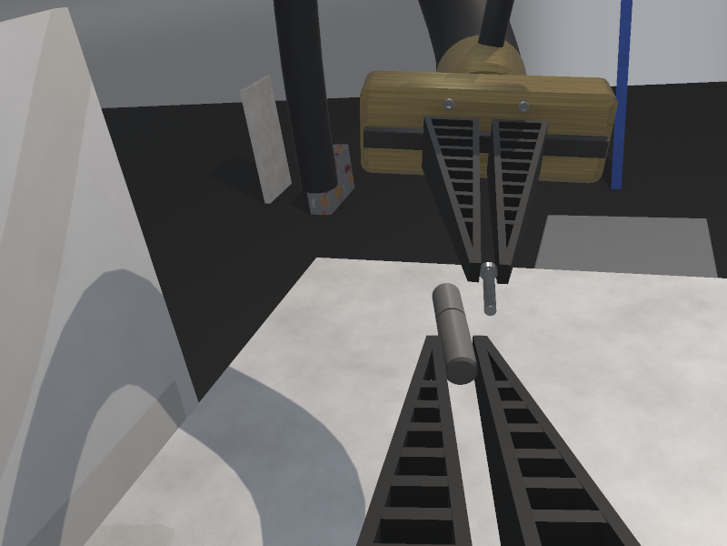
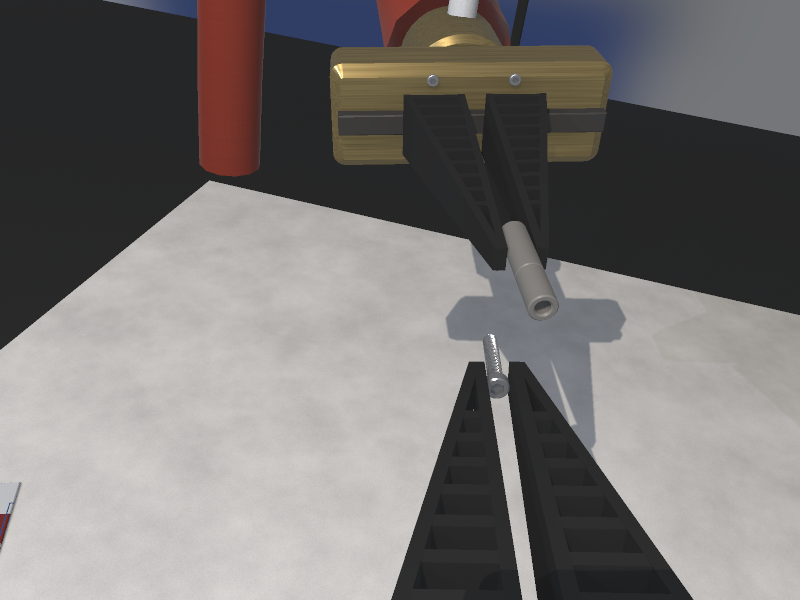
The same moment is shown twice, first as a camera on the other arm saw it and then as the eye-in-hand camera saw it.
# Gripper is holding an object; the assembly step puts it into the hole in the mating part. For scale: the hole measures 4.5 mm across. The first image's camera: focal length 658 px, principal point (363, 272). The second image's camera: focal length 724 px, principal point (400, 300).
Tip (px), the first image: (490, 311)
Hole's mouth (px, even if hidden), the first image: (445, 294)
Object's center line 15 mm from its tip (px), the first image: (489, 283)
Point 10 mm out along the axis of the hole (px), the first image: (442, 279)
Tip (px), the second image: (489, 339)
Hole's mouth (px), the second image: (543, 308)
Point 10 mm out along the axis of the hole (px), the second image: (552, 331)
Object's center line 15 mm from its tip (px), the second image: (494, 369)
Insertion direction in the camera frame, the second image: [-0.08, -0.59, 0.80]
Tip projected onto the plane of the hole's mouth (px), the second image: (487, 333)
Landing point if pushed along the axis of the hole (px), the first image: (491, 316)
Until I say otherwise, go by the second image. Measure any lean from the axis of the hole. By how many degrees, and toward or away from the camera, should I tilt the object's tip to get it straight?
10 degrees, toward the camera.
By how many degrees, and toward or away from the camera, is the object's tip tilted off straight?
10 degrees, away from the camera.
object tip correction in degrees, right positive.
-3
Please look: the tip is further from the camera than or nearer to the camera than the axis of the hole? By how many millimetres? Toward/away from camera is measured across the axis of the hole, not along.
2.1 mm further
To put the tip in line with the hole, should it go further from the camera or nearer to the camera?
Nearer
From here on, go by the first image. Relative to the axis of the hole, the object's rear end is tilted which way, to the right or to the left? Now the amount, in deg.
9° right
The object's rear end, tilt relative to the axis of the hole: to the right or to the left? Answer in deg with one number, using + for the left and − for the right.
-9
